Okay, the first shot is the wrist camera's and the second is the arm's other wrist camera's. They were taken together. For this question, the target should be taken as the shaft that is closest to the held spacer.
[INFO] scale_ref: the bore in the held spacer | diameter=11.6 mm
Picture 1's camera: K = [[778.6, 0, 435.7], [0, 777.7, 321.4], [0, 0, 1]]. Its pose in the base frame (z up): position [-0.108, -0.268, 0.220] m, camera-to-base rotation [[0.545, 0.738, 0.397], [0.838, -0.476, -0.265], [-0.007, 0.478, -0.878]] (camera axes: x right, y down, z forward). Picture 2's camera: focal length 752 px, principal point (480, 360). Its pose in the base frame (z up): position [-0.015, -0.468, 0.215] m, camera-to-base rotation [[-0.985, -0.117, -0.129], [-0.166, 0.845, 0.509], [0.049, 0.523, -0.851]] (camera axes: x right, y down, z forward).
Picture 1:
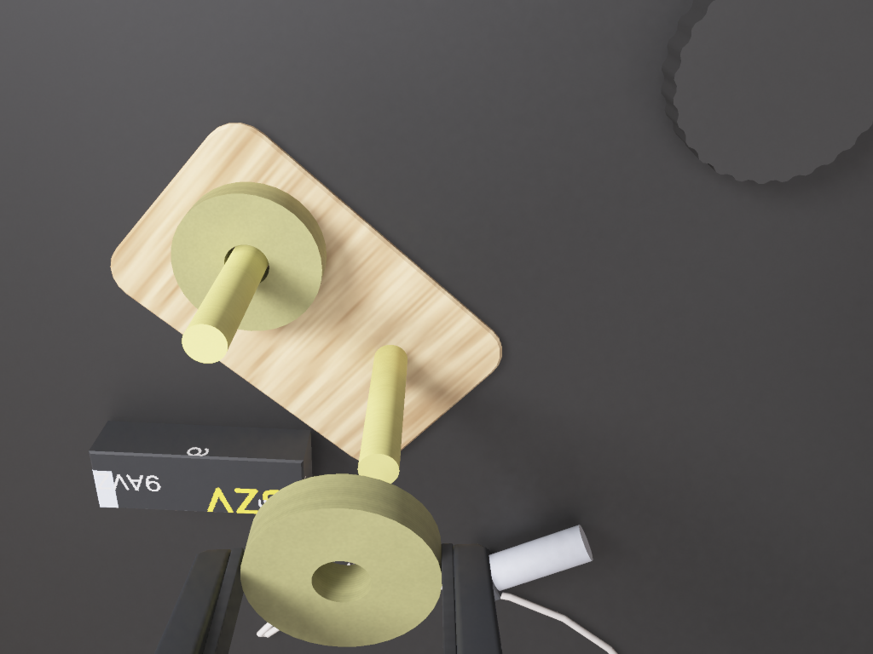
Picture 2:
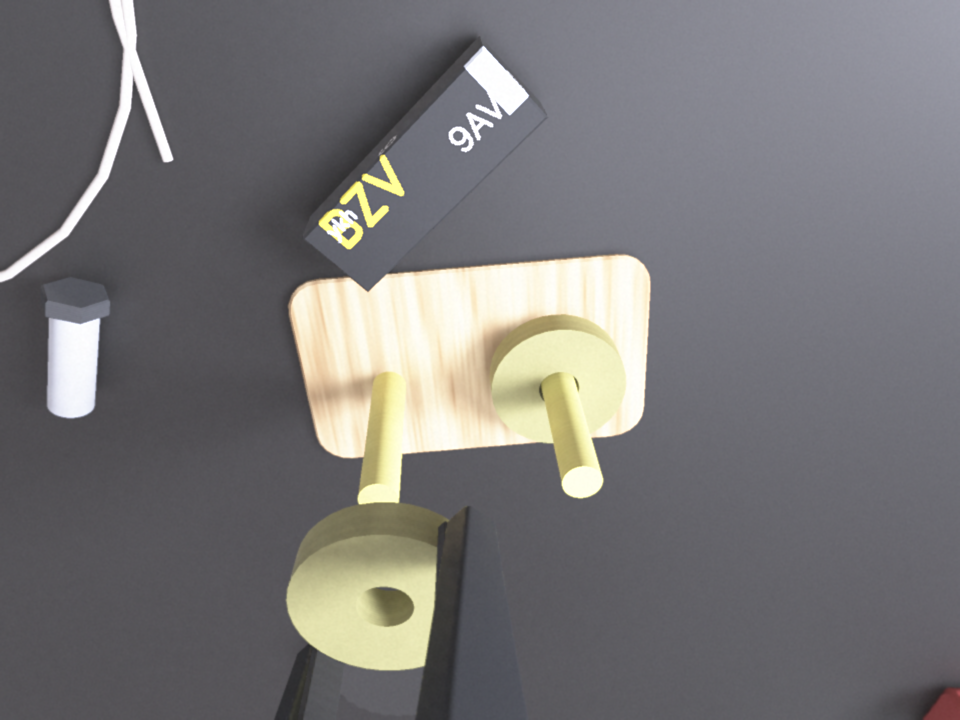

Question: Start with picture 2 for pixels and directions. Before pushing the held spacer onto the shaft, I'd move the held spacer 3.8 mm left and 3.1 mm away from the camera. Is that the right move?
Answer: Not yet. Tilt the held spacer's back end 2.3 deg right, pivoting on its leading end. Then make that move, and push it straight on.
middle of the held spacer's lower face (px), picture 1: (346, 545)
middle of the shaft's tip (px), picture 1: (378, 470)
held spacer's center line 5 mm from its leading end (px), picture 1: (343, 564)
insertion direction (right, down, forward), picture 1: [0.01, -0.48, 0.88]
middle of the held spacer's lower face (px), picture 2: (389, 571)
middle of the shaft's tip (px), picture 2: (378, 499)
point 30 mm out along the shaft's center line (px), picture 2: (368, 598)
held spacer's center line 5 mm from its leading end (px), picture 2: (387, 589)
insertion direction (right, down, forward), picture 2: [-0.05, -0.52, 0.85]
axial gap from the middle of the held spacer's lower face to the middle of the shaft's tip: 25.2 mm
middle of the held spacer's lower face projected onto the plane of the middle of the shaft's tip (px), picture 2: (395, 490)
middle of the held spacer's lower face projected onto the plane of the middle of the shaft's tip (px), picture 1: (357, 465)
